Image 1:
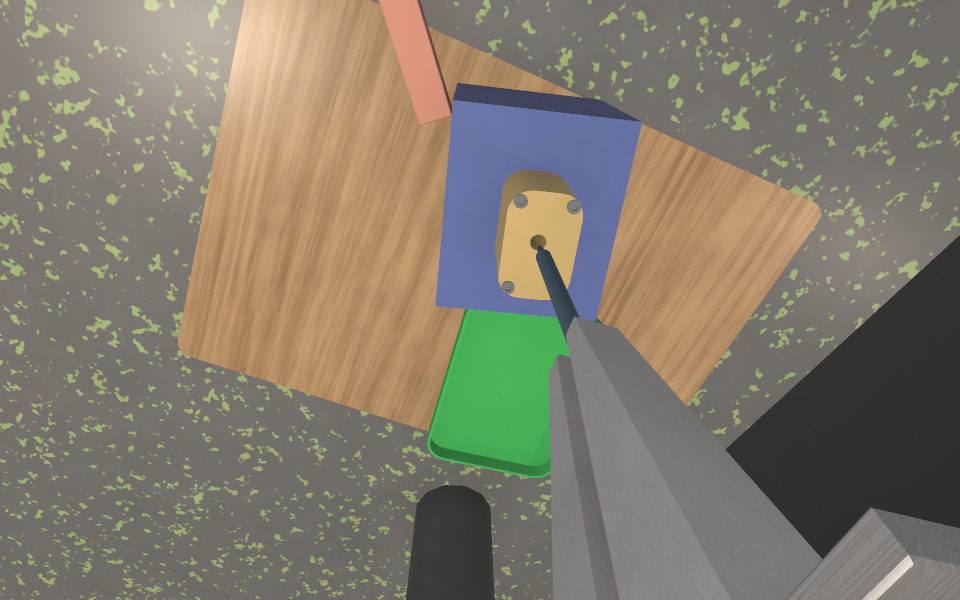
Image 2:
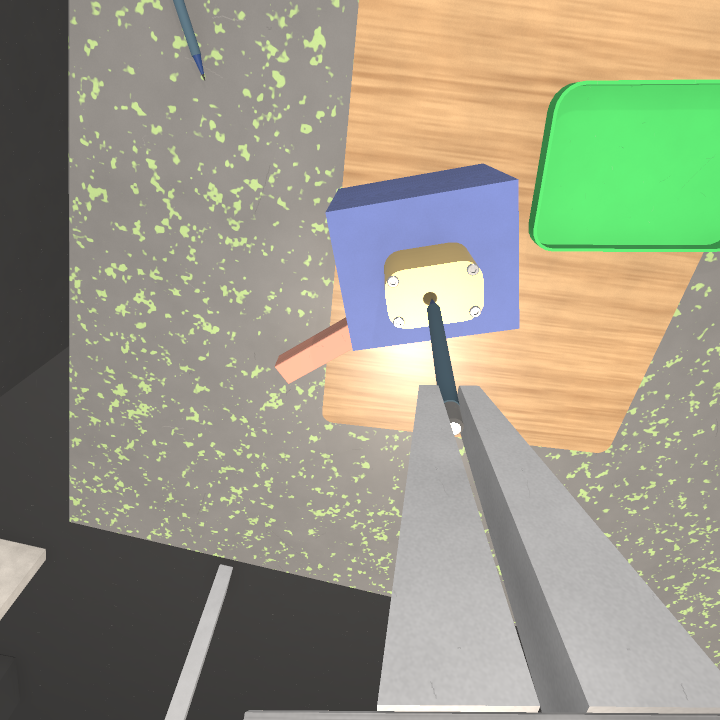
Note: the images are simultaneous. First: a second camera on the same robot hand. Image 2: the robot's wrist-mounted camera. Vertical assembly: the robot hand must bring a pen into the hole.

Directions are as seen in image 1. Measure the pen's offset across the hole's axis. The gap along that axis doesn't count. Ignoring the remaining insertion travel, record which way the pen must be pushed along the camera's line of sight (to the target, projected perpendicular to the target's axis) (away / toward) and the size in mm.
Toward, 0.9 mm
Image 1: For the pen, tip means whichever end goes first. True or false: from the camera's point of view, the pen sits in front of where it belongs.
False
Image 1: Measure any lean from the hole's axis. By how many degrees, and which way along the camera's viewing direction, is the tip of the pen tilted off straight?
2.0° away from the camera
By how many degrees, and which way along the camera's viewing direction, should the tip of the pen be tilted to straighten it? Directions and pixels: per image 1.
2.0° toward the camera
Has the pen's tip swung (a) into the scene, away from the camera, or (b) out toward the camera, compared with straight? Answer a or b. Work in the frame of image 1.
a
